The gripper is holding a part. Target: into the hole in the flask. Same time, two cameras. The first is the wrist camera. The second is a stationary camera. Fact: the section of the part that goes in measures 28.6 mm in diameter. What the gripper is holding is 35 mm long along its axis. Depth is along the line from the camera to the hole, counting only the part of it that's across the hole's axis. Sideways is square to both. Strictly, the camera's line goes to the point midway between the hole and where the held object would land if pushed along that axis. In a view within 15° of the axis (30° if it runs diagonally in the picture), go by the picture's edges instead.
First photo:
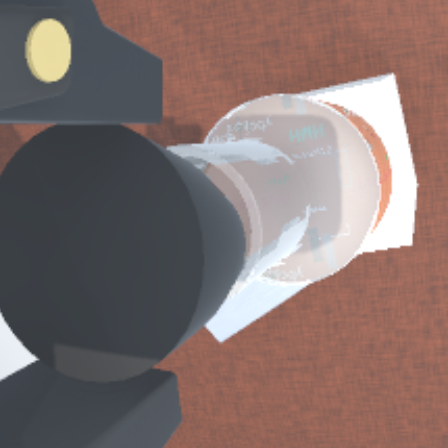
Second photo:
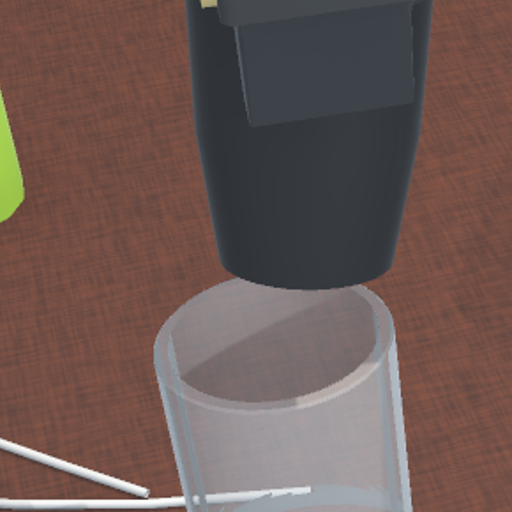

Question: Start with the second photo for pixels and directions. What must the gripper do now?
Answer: Swing the part's back end 8° left and 11° toward the camera, pivoting on its leading end. Shift the part 6 mm left. Then push it straight in.
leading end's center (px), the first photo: [182, 243]
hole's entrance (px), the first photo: [184, 228]
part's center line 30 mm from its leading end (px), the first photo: [99, 250]
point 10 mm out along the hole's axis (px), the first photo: [159, 237]
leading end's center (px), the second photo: [306, 256]
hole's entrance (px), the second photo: [273, 336]
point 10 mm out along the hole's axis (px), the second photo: [263, 274]
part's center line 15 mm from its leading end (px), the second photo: [307, 145]
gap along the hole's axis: 12 mm
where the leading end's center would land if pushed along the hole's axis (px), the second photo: [316, 329]
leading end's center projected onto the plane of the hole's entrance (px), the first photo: [211, 231]
